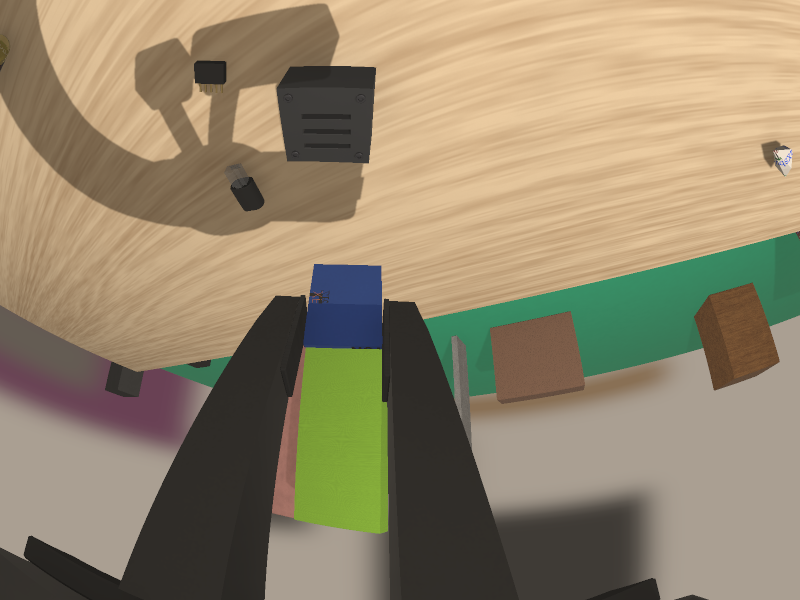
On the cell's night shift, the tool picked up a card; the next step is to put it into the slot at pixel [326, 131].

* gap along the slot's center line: 84 mm
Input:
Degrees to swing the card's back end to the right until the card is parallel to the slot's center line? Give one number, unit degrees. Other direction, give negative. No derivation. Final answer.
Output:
0
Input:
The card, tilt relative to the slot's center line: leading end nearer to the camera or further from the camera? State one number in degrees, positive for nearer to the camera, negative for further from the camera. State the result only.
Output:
-7
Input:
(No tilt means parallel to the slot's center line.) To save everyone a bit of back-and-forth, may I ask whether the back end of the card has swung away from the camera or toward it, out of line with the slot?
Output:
Toward
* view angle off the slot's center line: 35°
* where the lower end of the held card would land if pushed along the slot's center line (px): (364, 131)
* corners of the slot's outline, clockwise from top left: (302, 129), (350, 129), (350, 134), (303, 133)
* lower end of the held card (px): (347, 266)
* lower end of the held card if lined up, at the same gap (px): (294, 265)
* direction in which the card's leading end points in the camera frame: [-0.04, -0.82, 0.57]
